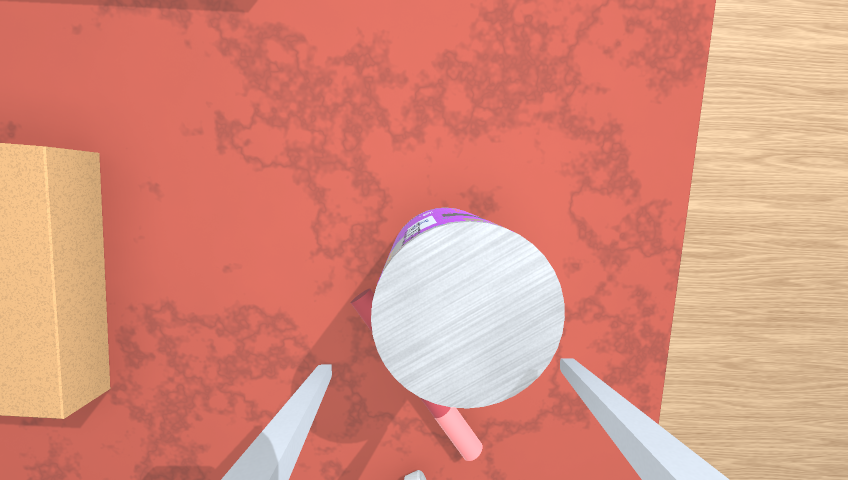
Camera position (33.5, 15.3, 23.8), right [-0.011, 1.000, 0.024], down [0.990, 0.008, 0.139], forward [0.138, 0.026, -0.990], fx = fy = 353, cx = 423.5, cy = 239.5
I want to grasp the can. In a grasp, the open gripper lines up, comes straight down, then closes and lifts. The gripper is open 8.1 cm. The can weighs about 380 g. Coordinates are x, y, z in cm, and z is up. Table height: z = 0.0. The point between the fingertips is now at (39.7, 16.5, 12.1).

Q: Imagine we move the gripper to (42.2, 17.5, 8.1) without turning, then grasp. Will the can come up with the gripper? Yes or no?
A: No

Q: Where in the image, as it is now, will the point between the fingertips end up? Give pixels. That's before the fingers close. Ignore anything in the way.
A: (458, 375)

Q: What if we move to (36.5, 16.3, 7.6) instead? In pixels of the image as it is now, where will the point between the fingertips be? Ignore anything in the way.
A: (435, 255)

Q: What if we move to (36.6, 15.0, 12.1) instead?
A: (404, 283)

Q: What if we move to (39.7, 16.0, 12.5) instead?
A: (432, 371)

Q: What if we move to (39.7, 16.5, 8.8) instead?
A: (440, 329)

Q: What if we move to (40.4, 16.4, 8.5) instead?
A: (438, 342)

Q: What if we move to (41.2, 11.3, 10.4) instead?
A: (314, 380)

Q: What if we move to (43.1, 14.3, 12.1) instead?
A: (383, 455)

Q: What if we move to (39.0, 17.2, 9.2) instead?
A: (457, 319)
